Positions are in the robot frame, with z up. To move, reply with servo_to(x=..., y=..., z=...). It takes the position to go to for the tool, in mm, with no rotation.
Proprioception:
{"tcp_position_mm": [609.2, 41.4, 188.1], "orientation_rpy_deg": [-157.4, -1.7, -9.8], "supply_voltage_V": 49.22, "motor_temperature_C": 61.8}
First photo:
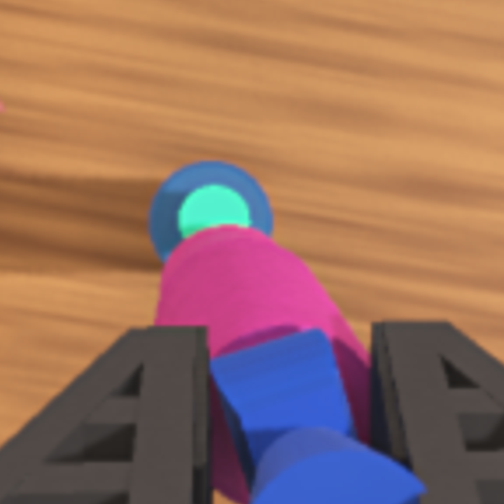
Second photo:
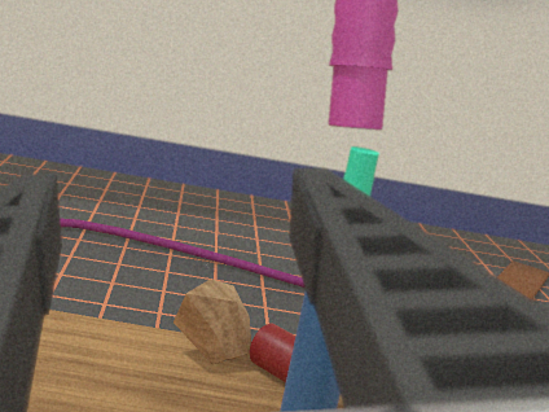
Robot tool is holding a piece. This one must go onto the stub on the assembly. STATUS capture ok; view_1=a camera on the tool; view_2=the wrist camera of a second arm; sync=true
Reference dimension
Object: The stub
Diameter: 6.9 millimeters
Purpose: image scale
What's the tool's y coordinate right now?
41.4 mm
